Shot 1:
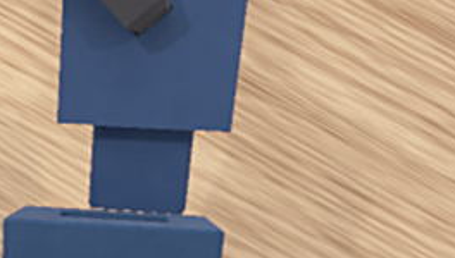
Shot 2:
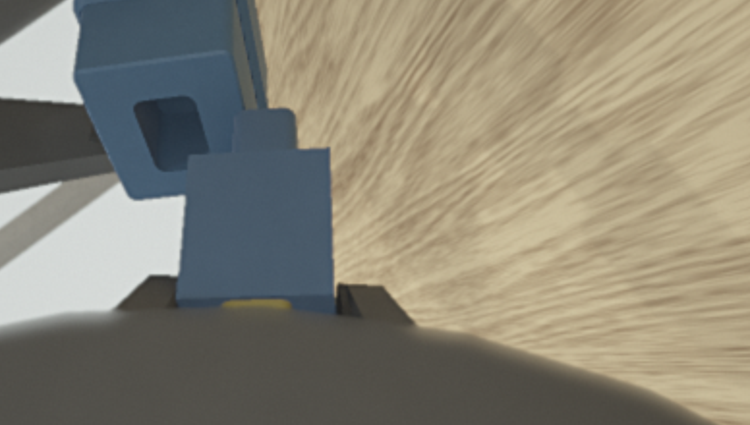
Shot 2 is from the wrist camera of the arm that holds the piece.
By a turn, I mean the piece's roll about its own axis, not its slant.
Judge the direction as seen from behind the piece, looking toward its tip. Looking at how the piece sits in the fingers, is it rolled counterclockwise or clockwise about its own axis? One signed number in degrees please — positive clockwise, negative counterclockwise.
-6.9

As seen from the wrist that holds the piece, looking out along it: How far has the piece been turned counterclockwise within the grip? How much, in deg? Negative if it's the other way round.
6.9
